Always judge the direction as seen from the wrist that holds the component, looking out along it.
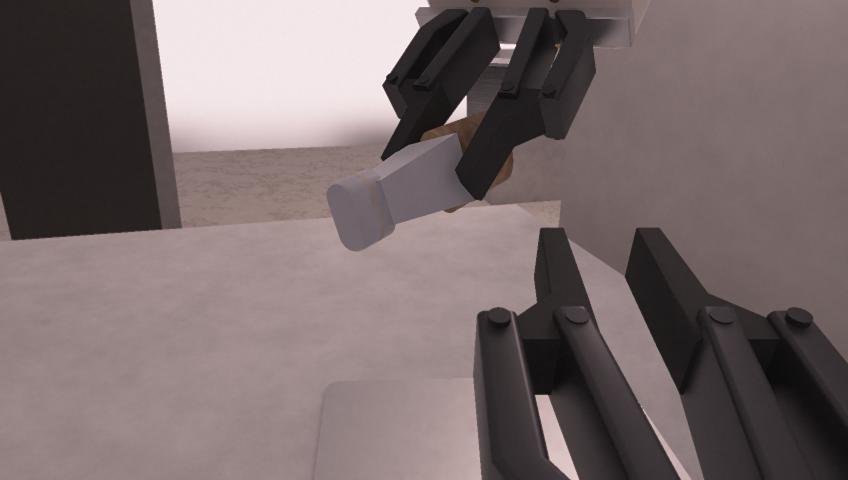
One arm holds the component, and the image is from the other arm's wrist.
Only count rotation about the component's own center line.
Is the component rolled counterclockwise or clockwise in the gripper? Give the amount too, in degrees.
Clockwise, 19°
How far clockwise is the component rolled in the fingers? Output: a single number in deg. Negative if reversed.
19
